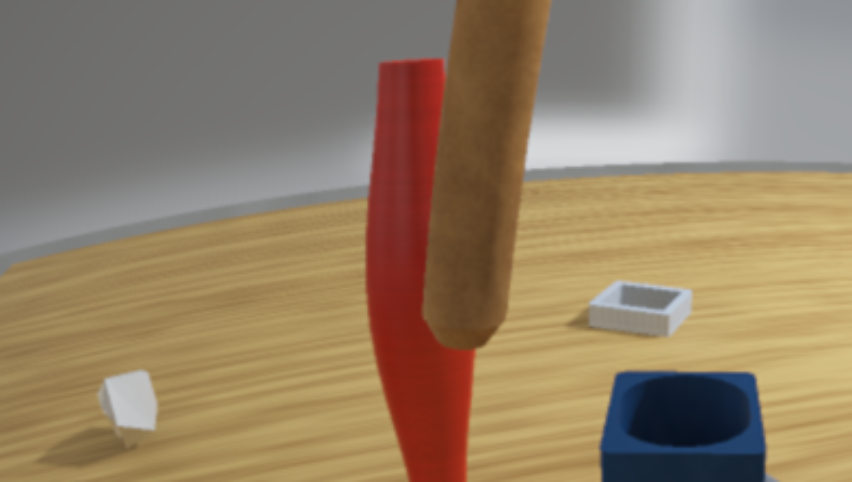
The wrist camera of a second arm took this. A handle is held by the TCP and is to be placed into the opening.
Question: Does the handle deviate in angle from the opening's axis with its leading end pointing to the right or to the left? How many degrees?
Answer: Left, 10 deg

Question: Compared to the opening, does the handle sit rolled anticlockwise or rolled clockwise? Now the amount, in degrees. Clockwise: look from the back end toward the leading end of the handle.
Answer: Anticlockwise, 8 deg

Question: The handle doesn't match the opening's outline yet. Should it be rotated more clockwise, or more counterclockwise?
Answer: It should be rotated more clockwise.

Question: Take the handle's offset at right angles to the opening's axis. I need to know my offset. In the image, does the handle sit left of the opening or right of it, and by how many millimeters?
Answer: Left of it, 26.7 mm

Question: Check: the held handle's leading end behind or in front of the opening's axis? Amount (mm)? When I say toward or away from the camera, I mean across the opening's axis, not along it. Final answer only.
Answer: Behind, 22.9 mm

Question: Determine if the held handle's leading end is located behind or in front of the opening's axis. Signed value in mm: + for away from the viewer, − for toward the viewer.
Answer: 22.9

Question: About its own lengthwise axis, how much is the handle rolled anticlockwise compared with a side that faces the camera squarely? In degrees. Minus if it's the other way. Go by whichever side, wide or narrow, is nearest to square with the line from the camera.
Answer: -5

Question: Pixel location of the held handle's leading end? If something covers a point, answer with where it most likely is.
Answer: (463, 337)

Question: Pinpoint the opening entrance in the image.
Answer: (684, 408)

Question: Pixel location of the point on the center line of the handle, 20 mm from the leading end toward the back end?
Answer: (477, 193)

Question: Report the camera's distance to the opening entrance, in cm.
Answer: 9.6 cm

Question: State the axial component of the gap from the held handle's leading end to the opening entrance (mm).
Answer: 2.1 mm

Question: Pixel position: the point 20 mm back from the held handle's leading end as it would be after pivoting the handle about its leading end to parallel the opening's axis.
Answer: (449, 192)

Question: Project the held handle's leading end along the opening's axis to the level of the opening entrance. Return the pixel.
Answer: (465, 351)

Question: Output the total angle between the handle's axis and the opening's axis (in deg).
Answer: 10 deg
